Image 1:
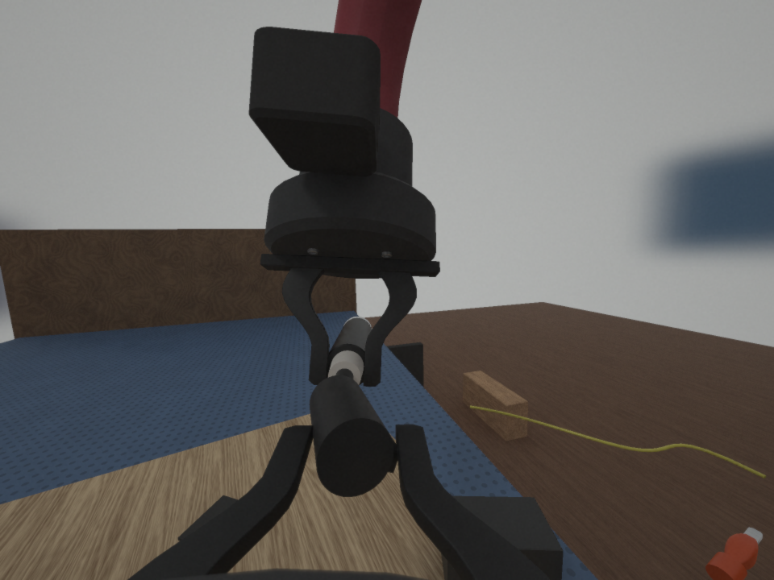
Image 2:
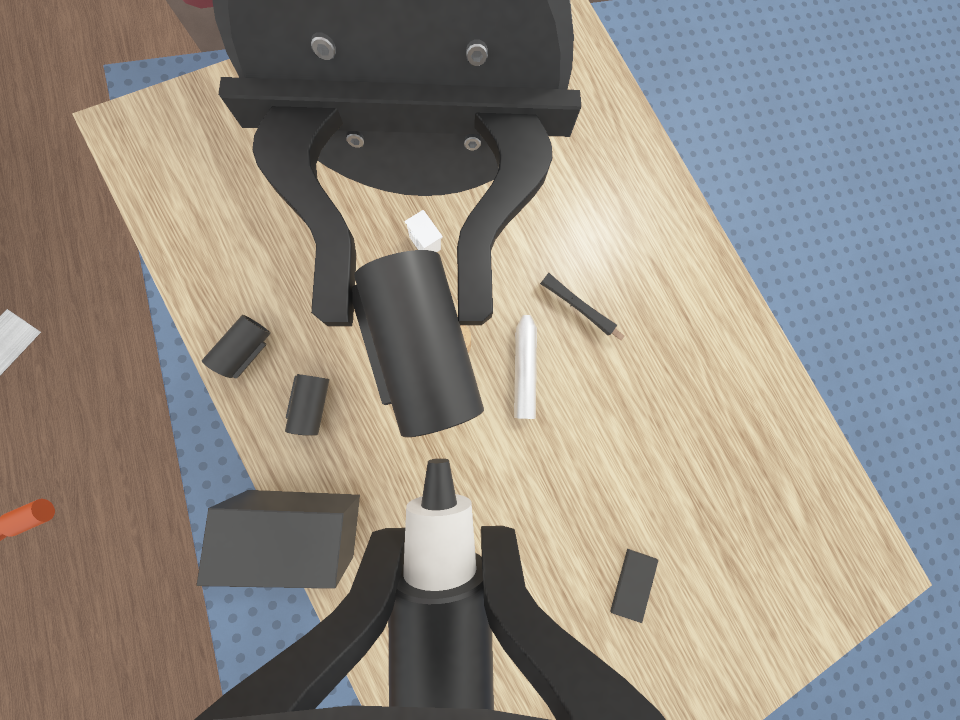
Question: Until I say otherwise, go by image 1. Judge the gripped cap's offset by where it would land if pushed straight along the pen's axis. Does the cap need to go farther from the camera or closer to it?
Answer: Closer to the camera, by 2.8 mm.
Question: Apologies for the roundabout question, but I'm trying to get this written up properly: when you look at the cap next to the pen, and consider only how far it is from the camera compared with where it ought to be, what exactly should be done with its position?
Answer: Move it closer to the camera
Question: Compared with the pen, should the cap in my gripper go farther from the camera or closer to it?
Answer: It should go closer to the camera.
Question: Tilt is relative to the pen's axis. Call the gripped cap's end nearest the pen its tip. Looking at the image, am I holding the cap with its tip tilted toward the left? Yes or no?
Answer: Yes
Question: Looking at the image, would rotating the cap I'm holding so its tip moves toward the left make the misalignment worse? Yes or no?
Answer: Yes
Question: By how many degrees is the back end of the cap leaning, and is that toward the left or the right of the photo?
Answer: 14°, toward the right.
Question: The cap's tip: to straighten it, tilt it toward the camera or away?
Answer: Toward, by 7°.
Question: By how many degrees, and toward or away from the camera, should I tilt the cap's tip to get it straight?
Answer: 7 degrees, toward the camera.
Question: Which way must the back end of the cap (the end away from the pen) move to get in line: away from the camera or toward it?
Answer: Away from the camera
